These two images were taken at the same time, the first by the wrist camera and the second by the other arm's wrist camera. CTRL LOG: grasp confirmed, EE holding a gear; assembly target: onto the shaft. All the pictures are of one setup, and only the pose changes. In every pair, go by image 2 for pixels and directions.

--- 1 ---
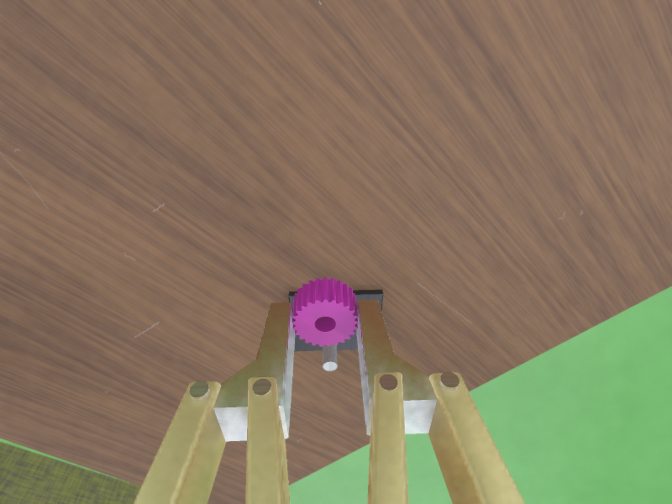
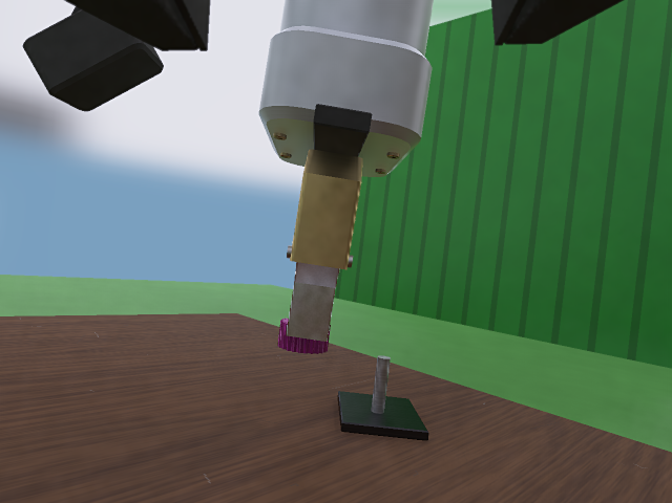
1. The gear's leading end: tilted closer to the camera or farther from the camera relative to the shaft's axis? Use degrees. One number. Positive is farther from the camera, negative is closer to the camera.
0
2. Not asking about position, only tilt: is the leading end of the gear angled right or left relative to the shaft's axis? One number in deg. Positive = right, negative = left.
0
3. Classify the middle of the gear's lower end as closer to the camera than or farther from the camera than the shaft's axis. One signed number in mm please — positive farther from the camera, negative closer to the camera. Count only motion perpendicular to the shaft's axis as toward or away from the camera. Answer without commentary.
-4.0
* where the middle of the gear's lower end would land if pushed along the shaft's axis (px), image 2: (302, 348)

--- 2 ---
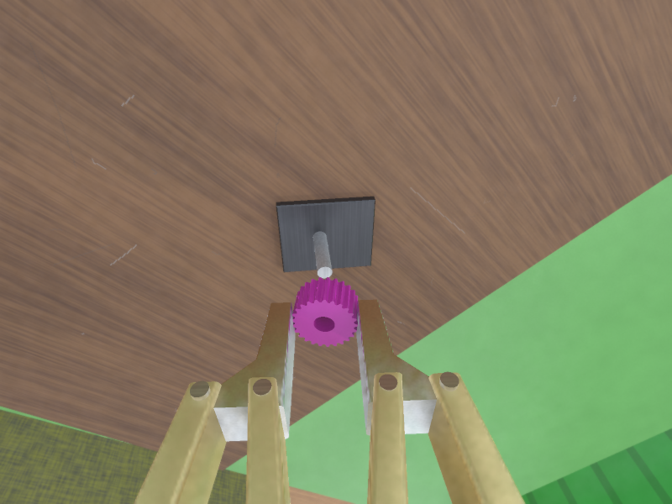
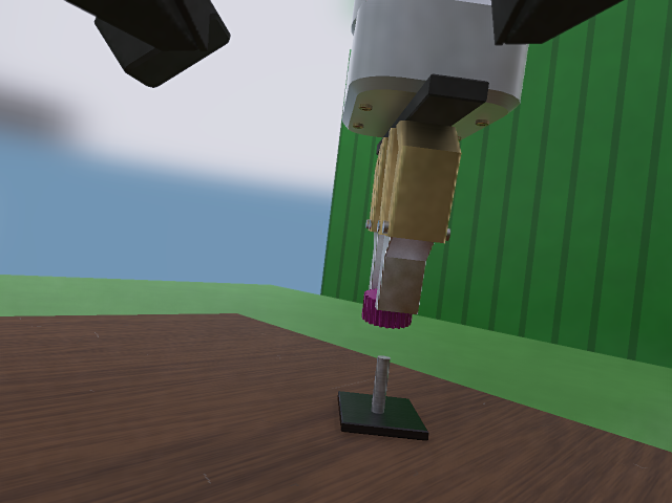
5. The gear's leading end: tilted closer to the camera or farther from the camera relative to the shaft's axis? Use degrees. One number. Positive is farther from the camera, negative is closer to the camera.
11
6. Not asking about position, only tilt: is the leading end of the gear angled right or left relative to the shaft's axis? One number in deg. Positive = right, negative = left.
0
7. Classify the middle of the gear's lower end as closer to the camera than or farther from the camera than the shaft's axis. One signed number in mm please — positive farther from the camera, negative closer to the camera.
-0.7
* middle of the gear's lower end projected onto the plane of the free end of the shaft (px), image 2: (381, 357)

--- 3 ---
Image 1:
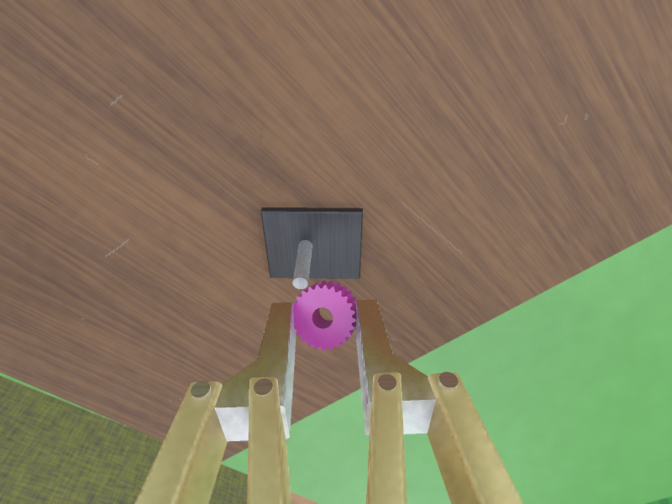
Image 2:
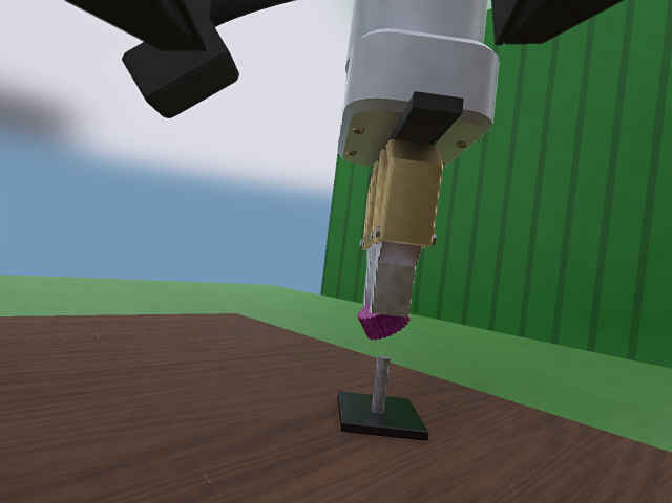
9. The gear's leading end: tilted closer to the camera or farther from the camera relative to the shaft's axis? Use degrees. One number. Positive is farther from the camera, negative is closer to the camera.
17
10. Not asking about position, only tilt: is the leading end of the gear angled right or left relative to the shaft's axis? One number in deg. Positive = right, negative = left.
30
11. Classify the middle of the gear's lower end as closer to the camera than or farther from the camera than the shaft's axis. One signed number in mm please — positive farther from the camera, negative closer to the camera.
11.0
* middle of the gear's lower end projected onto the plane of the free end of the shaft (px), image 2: (385, 352)

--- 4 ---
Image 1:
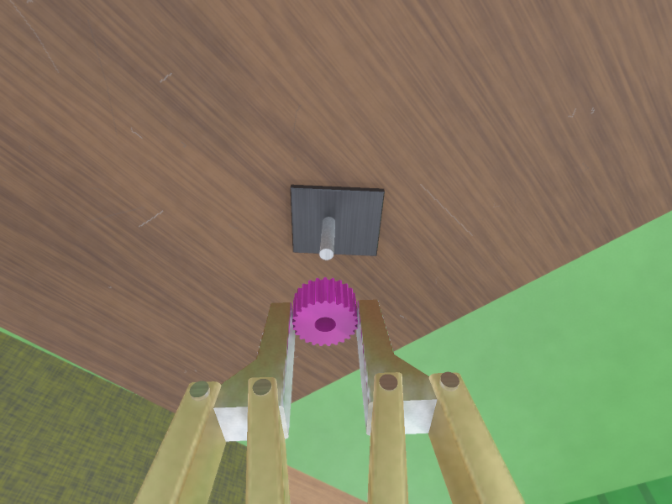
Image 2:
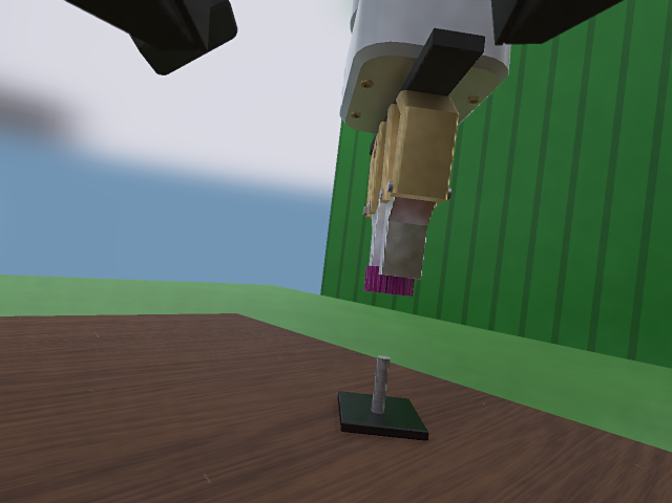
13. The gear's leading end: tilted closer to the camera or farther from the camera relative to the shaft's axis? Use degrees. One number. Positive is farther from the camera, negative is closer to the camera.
-3
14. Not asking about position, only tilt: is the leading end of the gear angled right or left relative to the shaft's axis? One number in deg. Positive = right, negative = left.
1
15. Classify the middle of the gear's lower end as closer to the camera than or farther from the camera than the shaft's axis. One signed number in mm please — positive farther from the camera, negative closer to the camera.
0.5
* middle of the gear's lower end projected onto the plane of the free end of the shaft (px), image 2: (380, 356)
